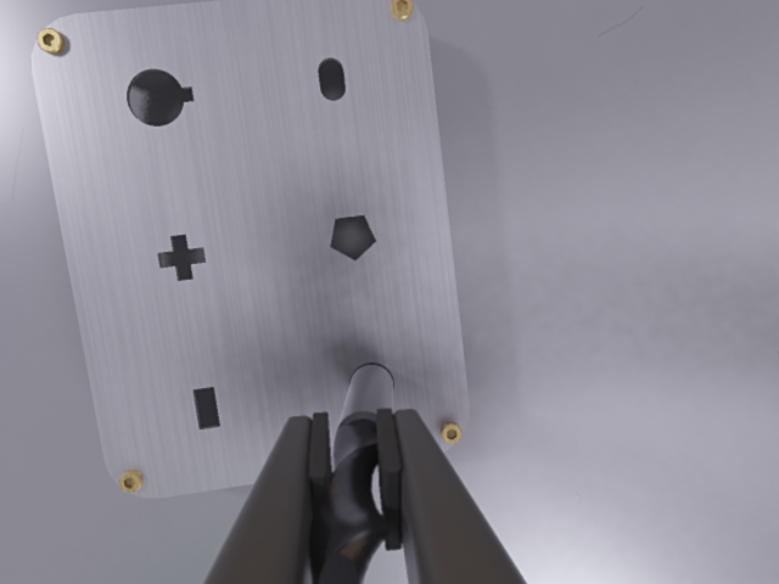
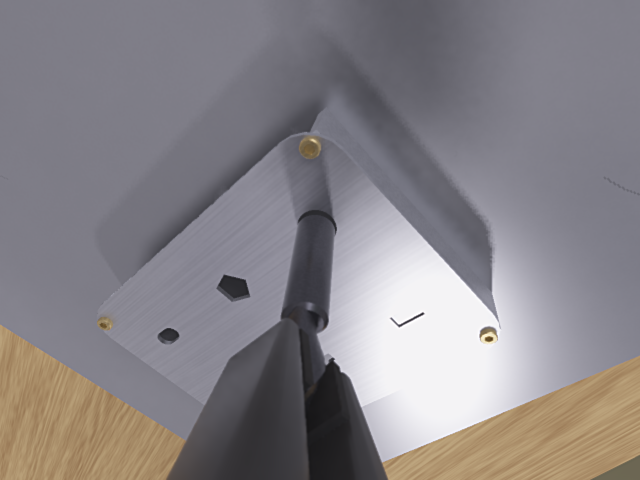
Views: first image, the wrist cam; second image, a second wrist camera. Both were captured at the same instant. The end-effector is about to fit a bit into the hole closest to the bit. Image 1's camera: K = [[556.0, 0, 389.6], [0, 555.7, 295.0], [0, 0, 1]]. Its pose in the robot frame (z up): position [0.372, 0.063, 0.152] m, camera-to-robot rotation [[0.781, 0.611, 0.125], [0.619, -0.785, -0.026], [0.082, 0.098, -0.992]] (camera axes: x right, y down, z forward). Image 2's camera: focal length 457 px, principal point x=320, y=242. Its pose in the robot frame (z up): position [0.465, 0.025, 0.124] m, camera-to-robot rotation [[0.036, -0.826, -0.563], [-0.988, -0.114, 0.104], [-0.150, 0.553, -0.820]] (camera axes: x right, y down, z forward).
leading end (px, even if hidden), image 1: x=372, y=384
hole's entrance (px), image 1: x=371, y=384
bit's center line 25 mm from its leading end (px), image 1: x=366, y=421
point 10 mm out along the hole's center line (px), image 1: x=374, y=396
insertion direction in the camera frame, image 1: [-0.08, -0.10, 0.99]
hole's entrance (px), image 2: x=316, y=227
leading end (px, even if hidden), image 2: x=316, y=228
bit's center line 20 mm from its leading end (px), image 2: x=309, y=277
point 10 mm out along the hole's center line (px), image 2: x=310, y=248
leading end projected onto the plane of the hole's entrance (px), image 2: x=316, y=227
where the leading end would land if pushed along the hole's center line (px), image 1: x=371, y=383

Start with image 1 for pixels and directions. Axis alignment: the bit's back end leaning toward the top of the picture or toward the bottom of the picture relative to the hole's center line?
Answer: down

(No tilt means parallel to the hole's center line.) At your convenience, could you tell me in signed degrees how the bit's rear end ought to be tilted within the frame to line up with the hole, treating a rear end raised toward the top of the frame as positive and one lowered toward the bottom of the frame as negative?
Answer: +2°

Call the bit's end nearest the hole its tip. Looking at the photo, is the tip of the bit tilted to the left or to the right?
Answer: To the right.

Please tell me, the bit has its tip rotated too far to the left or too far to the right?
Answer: Too far to the right.
